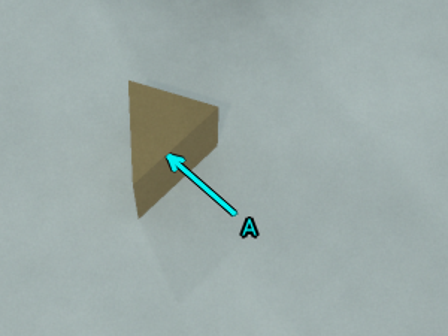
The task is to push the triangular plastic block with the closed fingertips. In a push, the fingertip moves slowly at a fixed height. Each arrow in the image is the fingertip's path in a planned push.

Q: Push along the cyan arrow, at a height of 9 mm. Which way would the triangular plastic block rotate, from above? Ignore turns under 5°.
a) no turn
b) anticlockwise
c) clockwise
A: a
